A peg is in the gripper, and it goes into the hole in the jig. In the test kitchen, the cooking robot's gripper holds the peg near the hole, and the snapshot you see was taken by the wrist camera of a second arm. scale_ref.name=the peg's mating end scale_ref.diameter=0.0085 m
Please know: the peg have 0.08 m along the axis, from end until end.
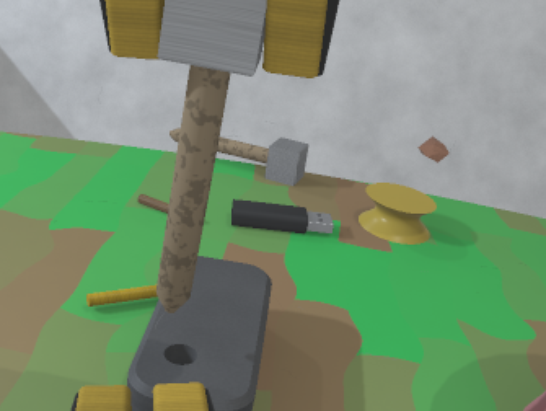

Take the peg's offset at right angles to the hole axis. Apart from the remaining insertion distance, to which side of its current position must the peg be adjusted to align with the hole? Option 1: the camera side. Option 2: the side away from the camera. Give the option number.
1
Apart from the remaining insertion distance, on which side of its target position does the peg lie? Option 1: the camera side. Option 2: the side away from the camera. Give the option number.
2
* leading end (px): (170, 309)
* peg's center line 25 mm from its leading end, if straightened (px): (178, 219)
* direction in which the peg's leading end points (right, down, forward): [-0.13, 0.84, 0.52]
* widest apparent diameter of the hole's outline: 34 px
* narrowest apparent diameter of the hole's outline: 21 px
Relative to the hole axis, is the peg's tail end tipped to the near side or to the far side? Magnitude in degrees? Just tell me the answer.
near side, 0.7 deg
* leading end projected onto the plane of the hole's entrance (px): (166, 350)
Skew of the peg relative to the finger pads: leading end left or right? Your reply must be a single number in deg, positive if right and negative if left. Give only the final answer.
-4.7
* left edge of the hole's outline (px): (163, 352)
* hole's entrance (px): (180, 354)
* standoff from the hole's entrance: 12.7 mm
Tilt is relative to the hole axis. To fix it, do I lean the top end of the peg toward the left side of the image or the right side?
Left side
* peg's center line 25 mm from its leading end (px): (185, 220)
